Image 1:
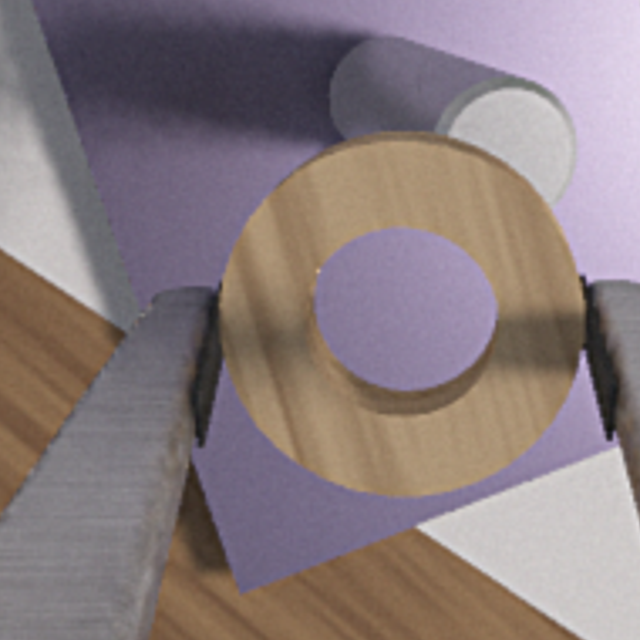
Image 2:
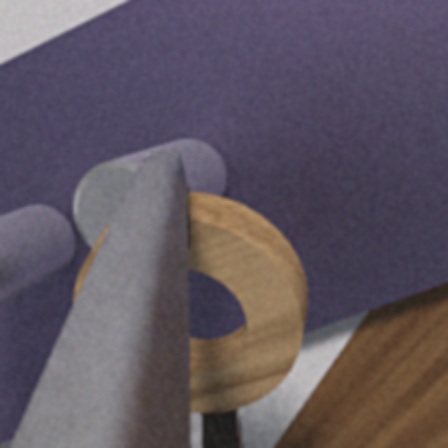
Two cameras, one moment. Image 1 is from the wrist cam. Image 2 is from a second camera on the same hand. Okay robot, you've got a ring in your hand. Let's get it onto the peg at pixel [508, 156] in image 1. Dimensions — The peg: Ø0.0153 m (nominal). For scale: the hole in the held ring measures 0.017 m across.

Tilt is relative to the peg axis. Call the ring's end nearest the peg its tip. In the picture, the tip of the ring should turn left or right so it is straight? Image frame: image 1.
left
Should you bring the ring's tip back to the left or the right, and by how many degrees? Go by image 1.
The left, 19°
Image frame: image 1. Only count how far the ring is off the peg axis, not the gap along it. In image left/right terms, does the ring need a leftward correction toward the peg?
No
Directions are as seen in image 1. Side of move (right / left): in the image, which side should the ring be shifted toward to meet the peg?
Right
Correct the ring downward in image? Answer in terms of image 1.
No
